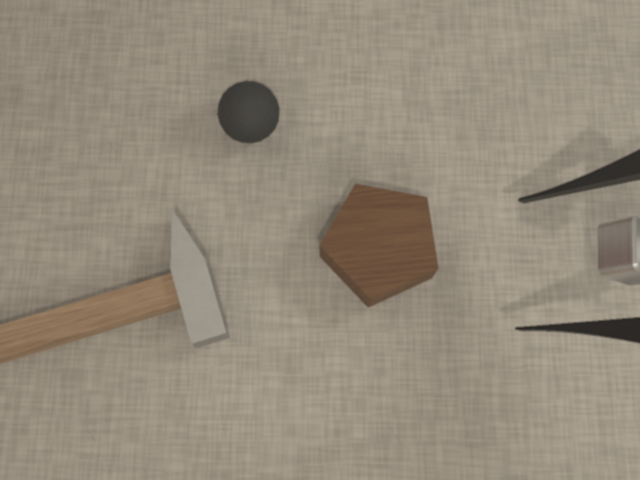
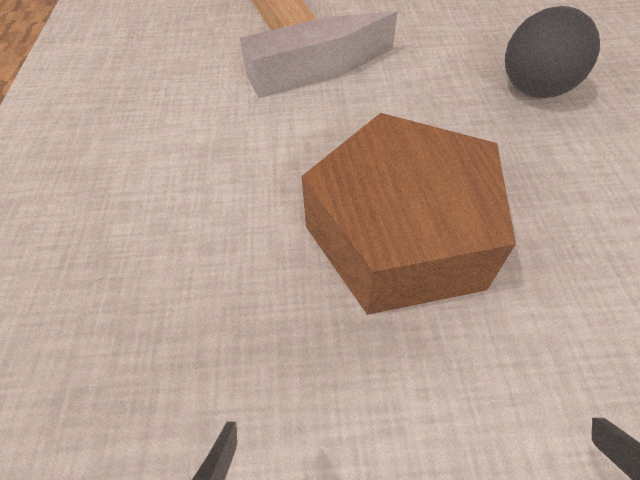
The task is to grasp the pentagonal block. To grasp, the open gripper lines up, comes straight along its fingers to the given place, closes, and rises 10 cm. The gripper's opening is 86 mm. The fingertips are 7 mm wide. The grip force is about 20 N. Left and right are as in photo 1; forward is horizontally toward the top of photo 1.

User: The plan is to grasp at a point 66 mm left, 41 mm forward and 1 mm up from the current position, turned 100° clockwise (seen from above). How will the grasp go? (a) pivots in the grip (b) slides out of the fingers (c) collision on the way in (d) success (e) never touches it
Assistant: e
